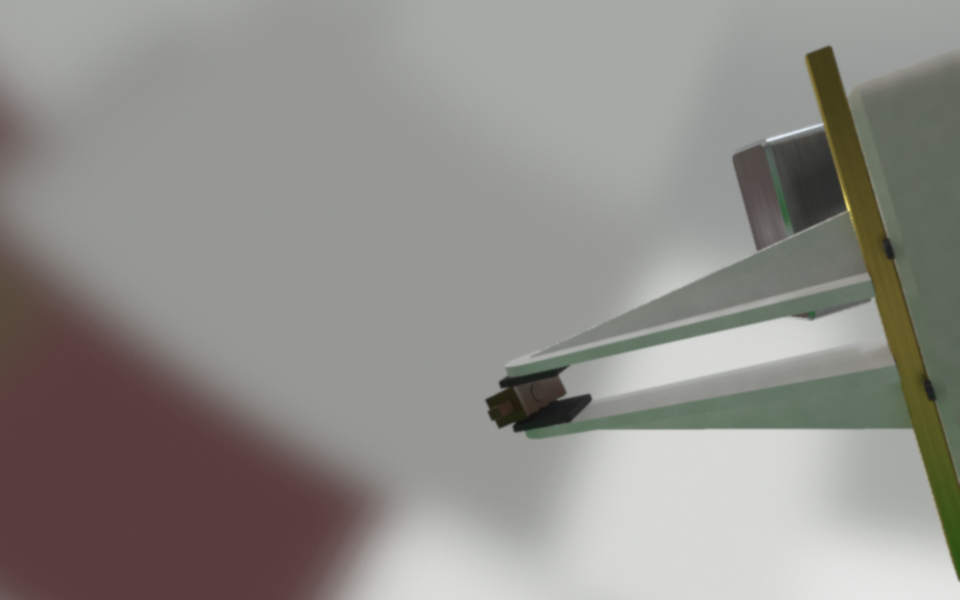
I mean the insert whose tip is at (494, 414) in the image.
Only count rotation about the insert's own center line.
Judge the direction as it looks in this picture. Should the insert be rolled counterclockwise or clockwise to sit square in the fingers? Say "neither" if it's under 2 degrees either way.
clockwise
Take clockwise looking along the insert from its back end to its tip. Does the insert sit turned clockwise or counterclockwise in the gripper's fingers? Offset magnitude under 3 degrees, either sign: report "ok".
clockwise
